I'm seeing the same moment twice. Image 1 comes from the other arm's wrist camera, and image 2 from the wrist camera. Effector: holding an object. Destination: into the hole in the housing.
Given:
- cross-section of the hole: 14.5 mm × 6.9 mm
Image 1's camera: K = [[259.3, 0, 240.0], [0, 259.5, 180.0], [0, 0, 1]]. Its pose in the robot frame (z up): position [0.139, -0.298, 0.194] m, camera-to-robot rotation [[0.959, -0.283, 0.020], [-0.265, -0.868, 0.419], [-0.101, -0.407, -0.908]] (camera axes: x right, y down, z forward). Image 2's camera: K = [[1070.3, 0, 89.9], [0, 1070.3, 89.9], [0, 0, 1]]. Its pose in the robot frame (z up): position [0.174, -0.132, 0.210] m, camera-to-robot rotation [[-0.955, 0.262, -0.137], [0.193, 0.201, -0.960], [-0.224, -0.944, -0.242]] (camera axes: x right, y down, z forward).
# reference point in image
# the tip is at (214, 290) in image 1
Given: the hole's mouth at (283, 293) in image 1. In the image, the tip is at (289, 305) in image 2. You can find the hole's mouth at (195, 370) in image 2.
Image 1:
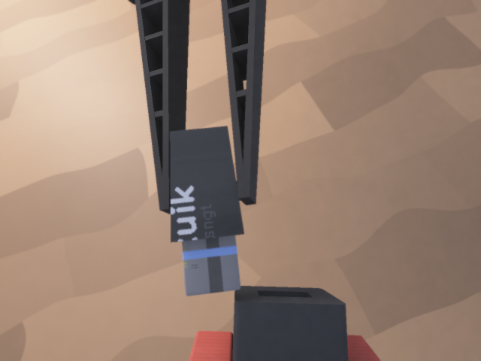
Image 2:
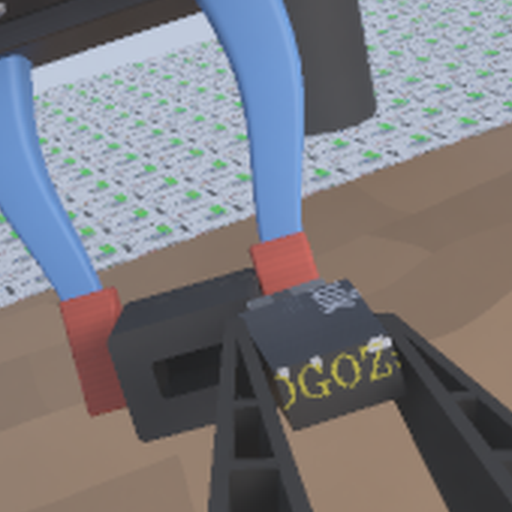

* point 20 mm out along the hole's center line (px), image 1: (283, 221)
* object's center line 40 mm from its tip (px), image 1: (201, 142)
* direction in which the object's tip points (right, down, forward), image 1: [0.11, 0.97, -0.21]
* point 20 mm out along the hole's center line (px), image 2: (187, 412)
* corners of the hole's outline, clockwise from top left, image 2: (150, 362), (229, 340), (242, 378), (162, 400)
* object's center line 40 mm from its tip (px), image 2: (337, 377)
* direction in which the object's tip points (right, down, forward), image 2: [0.03, -0.03, 1.00]
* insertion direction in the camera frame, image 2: [0.17, -0.07, 0.98]
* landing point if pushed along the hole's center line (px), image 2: (288, 303)
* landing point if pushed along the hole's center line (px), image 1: (213, 297)
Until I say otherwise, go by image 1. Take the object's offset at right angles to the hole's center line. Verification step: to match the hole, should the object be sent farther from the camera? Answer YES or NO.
YES
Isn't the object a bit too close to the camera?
Yes
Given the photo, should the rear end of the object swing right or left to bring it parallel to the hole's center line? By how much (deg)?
right, 8°
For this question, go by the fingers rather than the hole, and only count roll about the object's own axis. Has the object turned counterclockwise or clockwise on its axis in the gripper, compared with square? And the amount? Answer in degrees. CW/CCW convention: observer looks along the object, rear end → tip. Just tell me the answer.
counterclockwise, 16°
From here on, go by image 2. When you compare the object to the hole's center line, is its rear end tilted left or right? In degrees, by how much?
right, 8°
